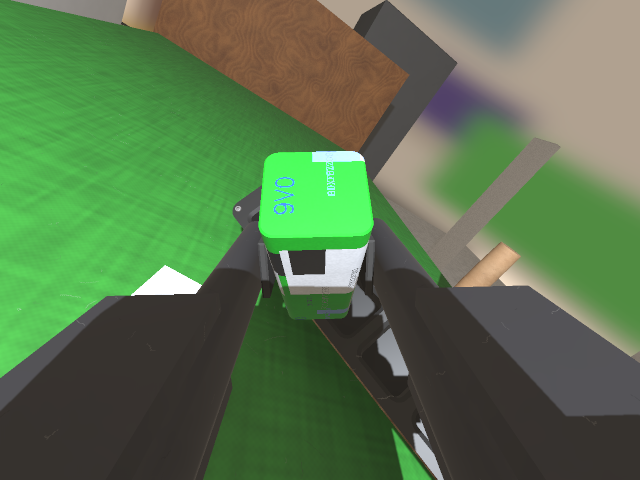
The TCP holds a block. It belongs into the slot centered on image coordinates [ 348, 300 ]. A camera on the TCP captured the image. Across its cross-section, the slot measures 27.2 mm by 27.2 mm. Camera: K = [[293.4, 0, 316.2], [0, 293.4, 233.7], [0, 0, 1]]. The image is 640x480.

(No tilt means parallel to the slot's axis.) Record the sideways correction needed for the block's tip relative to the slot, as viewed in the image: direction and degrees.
Right, 8°
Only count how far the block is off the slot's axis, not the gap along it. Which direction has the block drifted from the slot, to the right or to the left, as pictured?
It has drifted to the left.
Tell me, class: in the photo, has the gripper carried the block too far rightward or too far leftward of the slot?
It has carried it too far leftward.
